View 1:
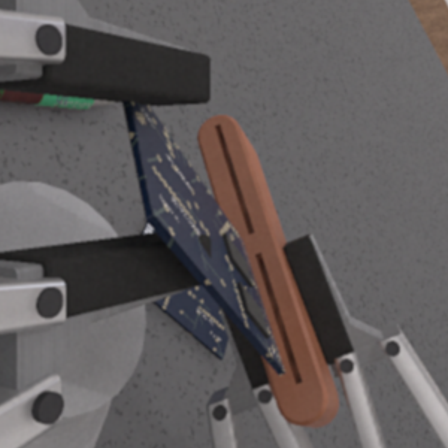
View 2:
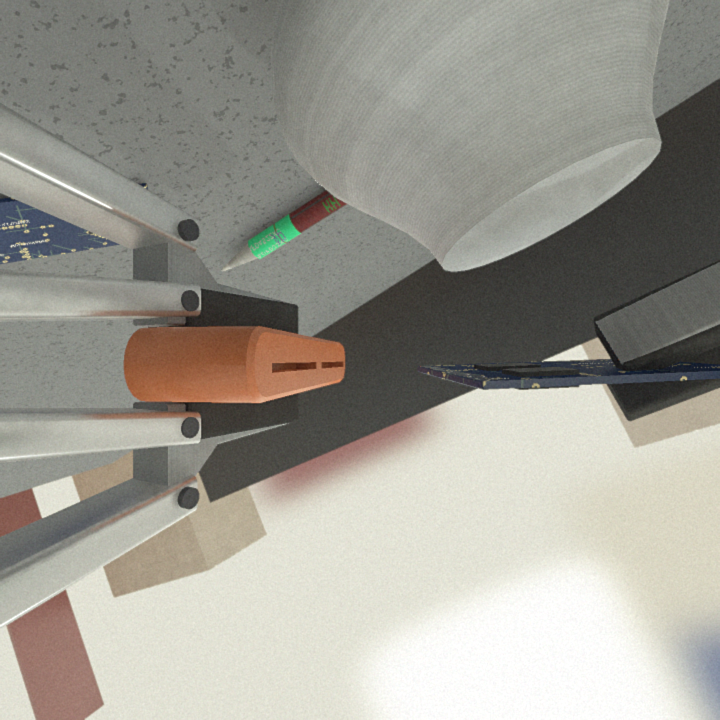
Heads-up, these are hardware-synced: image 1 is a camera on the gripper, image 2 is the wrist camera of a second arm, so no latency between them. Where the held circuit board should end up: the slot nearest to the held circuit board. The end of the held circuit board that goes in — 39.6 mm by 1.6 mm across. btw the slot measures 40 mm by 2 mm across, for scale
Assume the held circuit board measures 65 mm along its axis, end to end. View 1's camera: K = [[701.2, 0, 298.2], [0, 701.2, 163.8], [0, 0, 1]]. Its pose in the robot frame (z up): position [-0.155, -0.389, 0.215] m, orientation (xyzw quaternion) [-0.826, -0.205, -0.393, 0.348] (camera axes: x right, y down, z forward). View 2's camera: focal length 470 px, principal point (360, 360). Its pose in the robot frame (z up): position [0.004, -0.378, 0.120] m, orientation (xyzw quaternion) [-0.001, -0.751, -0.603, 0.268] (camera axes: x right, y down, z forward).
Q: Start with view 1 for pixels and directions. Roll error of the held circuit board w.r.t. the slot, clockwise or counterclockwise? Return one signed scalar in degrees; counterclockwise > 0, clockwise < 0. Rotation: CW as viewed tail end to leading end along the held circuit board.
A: 4

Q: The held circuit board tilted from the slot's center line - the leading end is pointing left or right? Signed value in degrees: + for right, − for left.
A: 8

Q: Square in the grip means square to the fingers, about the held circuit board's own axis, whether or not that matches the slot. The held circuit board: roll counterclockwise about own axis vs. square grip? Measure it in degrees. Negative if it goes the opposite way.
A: 32

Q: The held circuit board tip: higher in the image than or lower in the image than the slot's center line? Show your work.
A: Leading end at (260, 303), slot at (277, 315)
Gap along the axis ≈ 34.9 mm
Pushed straight in, it lands at (288, 325)
Its miss has a component of 10.0 px down in the image
Scale that way ≈ 3.48 px/mm
Offset = 10.0 / 3.48 = 2.9 mm
Answer: Lower

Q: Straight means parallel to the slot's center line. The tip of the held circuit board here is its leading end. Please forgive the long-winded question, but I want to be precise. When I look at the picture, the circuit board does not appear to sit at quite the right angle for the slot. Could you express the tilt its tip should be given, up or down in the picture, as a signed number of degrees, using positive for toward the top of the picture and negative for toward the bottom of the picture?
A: +16°

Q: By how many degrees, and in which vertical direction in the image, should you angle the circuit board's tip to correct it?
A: 16° up
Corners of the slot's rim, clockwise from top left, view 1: (254, 254), (261, 252), (302, 382), (296, 384)
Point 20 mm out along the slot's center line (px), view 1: (262, 303)
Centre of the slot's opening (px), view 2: (298, 366)
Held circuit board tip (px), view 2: (443, 375)
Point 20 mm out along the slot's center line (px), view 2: (379, 366)
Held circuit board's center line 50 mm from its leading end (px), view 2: (637, 367)
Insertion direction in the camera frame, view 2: [-0.99, 0.00, 0.13]
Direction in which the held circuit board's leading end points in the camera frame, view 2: [-0.98, 0.03, -0.18]
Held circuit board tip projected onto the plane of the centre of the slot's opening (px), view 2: (293, 375)

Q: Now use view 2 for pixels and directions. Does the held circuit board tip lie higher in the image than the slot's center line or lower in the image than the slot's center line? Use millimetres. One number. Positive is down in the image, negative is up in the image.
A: 2.1

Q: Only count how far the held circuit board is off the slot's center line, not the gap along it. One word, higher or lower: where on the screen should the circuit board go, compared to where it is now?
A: higher
